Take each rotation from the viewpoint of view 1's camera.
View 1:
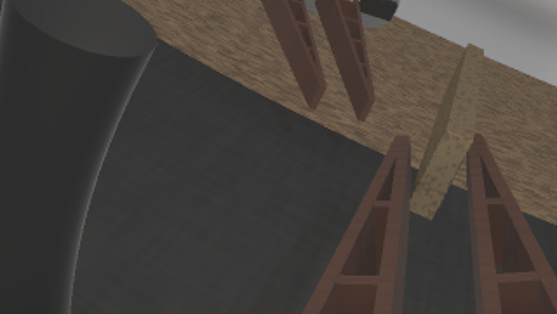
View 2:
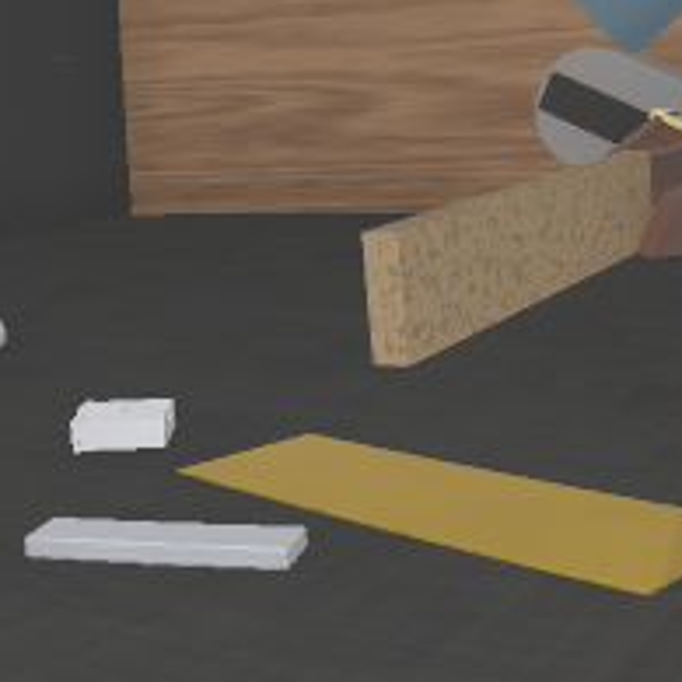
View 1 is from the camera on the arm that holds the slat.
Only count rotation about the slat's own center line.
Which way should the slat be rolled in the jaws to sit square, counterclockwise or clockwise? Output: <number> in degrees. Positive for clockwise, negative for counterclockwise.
-26
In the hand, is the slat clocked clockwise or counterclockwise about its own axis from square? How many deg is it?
26° clockwise
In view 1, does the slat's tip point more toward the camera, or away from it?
away
